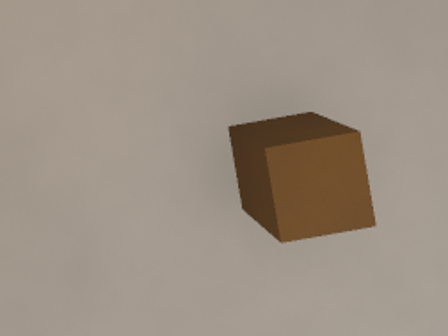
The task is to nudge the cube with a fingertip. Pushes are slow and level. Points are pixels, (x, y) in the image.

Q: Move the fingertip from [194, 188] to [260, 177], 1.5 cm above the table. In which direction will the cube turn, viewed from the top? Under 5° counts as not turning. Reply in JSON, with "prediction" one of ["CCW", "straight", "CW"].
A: {"prediction": "straight"}

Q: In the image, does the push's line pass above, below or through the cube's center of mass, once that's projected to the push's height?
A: Through it

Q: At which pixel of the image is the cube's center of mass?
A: [297, 173]

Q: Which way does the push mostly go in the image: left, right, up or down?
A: right
